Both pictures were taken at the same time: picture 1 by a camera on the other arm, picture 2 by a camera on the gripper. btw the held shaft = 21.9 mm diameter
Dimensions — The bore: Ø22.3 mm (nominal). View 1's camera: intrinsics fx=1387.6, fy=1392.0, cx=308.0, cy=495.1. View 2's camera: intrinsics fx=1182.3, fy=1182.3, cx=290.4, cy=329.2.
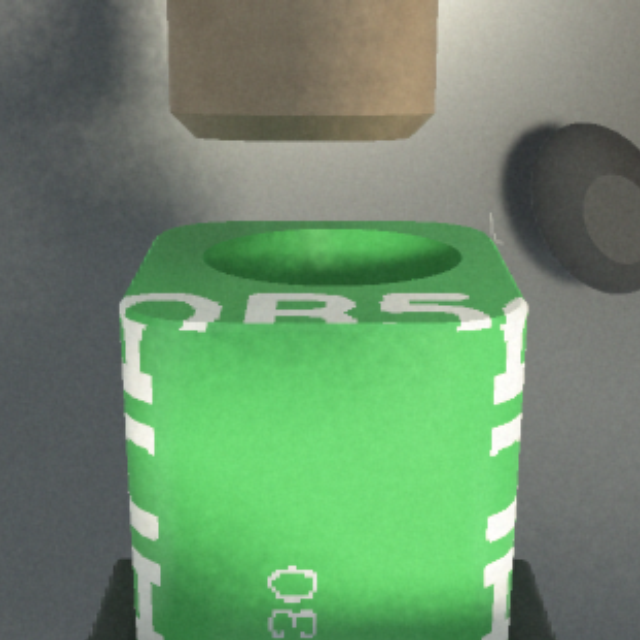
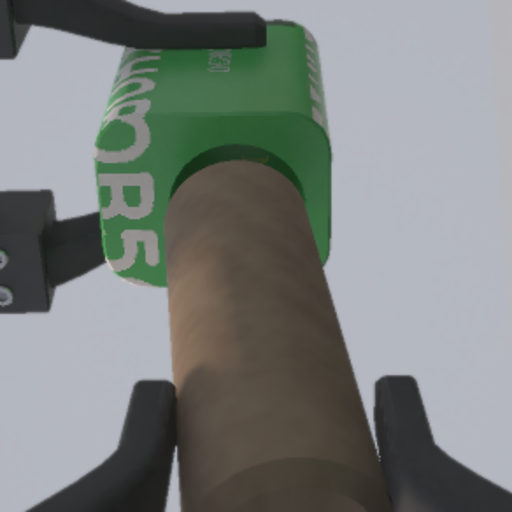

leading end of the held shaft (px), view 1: [302, 136]
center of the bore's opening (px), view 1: [332, 255]
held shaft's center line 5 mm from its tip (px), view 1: [302, 73]
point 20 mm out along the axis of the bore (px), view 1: [333, 7]
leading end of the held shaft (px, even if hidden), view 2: [235, 221]
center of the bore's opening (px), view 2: [237, 208]
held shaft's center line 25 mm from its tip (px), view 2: [249, 303]
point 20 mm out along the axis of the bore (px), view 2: [235, 267]
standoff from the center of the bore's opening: 9.9 mm
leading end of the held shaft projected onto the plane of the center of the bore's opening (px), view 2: [236, 193]
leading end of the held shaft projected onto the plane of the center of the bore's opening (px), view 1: [302, 255]
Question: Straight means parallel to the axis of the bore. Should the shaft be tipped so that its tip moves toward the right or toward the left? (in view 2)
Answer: Its tip should move toward the right.
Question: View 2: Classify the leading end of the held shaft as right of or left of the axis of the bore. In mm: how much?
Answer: 0.3 mm left
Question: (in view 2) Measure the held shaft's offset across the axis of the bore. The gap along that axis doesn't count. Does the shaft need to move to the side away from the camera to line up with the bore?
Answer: Yes
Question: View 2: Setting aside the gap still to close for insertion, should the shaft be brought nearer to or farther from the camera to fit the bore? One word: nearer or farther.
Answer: farther
